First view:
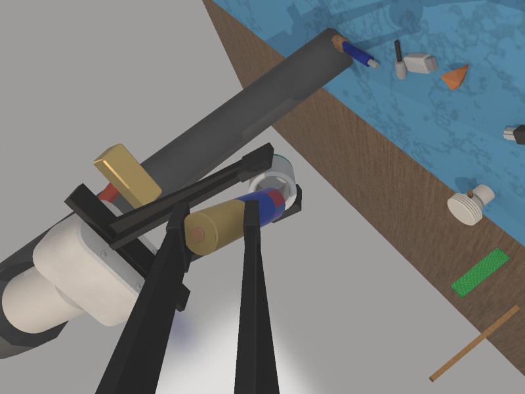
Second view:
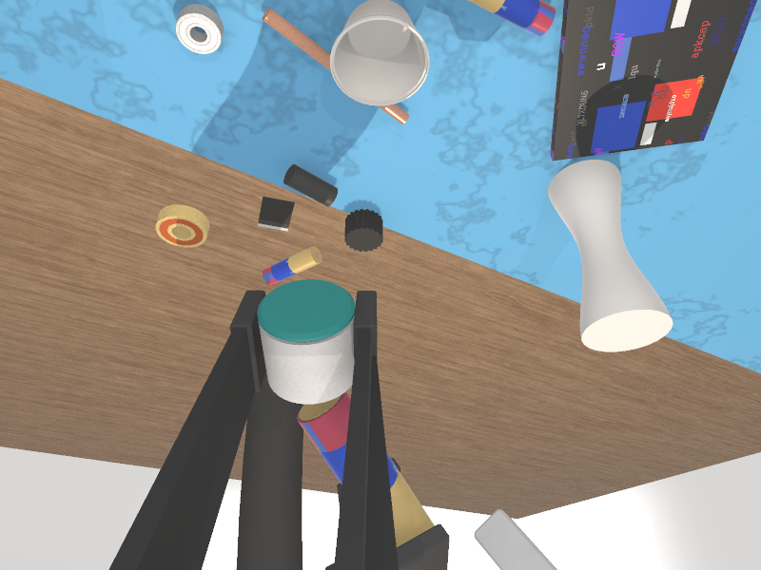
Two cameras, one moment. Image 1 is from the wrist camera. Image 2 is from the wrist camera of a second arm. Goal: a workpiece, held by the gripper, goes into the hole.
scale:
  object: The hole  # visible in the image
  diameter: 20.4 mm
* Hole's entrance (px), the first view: (272, 193)
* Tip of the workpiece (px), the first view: (270, 203)
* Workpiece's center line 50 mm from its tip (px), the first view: (219, 225)
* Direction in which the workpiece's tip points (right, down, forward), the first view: [0.47, -0.18, 0.87]
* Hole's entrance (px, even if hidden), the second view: (312, 371)
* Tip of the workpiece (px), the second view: (320, 402)
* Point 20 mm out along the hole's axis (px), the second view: (317, 415)
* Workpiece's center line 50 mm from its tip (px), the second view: (395, 513)
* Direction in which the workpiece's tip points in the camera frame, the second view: [-0.49, -0.83, -0.27]
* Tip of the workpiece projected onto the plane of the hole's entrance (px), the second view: (317, 372)
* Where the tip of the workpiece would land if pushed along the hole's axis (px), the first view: (270, 191)
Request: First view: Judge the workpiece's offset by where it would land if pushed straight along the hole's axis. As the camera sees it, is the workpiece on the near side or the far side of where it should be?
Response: the near side
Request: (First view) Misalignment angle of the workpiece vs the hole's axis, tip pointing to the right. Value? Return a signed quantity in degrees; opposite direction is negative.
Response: 27
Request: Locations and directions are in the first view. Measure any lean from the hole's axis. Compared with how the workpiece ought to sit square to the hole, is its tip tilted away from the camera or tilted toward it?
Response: Away from the camera
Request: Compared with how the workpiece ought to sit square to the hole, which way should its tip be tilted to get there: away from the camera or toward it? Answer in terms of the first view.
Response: Toward it
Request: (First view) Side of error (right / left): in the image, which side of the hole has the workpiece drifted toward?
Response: Left
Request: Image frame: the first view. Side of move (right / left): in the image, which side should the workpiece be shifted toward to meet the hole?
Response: Right
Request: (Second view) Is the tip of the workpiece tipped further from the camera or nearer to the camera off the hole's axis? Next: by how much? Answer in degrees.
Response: Further, 21°
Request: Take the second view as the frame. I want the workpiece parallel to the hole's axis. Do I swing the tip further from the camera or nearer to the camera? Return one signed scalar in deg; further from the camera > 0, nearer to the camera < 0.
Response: -21
